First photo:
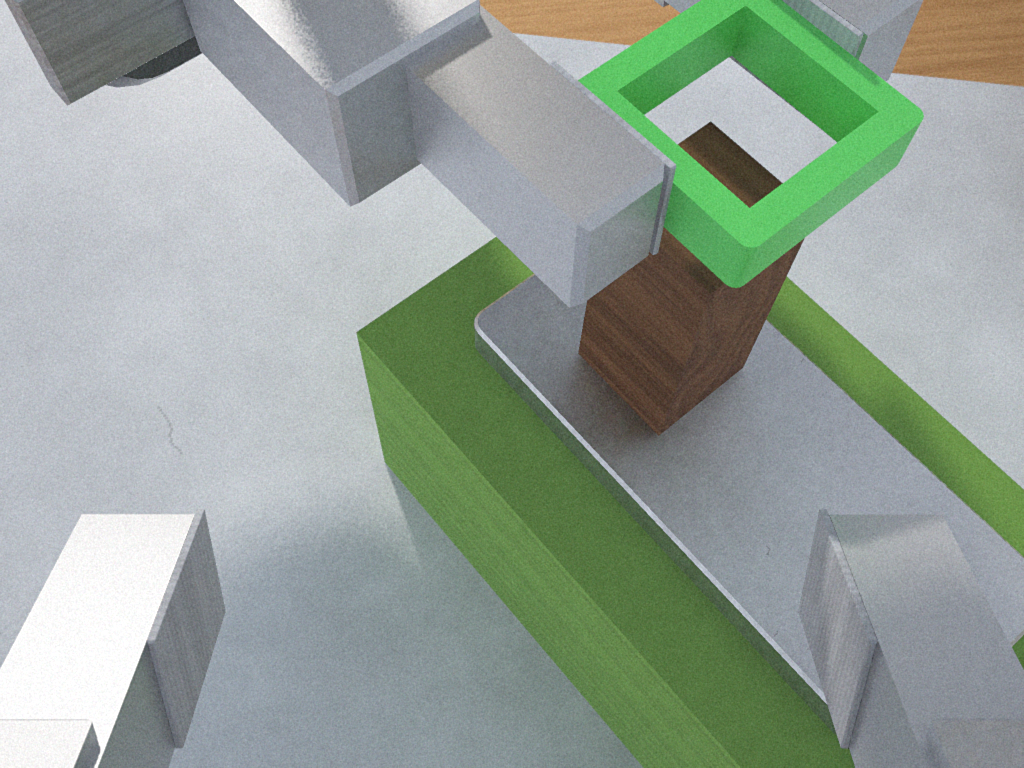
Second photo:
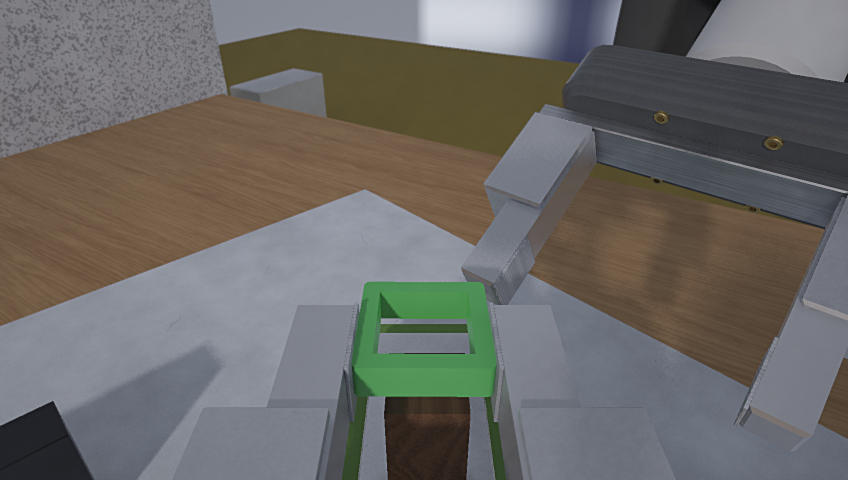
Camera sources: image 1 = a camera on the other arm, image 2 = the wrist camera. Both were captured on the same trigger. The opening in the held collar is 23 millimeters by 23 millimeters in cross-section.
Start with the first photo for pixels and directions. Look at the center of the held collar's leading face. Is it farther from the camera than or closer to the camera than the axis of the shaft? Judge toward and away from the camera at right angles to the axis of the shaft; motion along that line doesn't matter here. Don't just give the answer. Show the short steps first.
The first photo: leading end at (732, 148), shaft at (710, 203)
The second photo: leading end at (423, 348), shaft at (427, 381)
Let g be the gap along the axis, d the offset away from the first photo's camera, and s the offset to the right in the first photo
s ≈ 0.5 mm
In the first photo it looks 7.7 mm out along the axis: 0.62 g + 0.79 d = 7.7
In the second photo it looks 8.0 mm out along the axis: 0.69 g - 0.37 d + 0.62 s = 8.0
Solving: g = 11.5 mm, d = 0.7 mm
Answer: Farther
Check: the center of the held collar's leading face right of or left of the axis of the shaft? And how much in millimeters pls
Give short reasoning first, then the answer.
Leading end at (732, 148), shaft at (710, 203)
Gap along the axis ≈ 11.5 mm
Pushed straight on, it lands at (715, 200)
Its miss has a component of 3.6 px right
Scale that way ≈ 7.1 px/mm
Offset = 3.6 / 7.1 = 0.5 mm
Answer: Right, 0.5 mm
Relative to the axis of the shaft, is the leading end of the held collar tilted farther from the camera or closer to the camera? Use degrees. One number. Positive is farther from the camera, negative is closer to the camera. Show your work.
Leading end at (732, 148)
10 mm back along its center line: (749, 96)
If it were straight, that would be at (749, 96)
The difference has a component of 0.3 px closer to the camera
At about 6.13 px/mm, that's 0.3 / 6.13 = 0.0 mm
Its rear end leans asin(0.0 / 10) = 0° that way
Answer: 0
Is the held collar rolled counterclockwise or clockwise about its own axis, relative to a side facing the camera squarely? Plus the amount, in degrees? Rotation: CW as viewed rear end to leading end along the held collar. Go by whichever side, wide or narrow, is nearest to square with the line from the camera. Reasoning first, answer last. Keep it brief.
Across its leading end, its midline runs from (649, 76) to (821, 225)
Square to the camera, that would run from (617, 116) to (851, 181)
So it's rolled about 31° clockwise
Answer: Clockwise, 31 degrees
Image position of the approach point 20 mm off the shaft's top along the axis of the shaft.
(741, 107)
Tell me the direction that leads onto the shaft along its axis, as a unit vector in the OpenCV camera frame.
[-0.02, 0.45, 0.89]
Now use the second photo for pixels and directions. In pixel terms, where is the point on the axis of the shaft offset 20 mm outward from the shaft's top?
(427, 322)
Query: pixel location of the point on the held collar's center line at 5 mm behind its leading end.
(424, 333)
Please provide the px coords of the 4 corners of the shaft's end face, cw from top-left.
(388, 353), (464, 353), (470, 414), (383, 414)
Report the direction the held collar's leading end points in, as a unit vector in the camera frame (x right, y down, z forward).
[-0.01, 0.86, 0.52]
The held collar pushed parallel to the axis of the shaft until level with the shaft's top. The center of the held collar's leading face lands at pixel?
(423, 381)
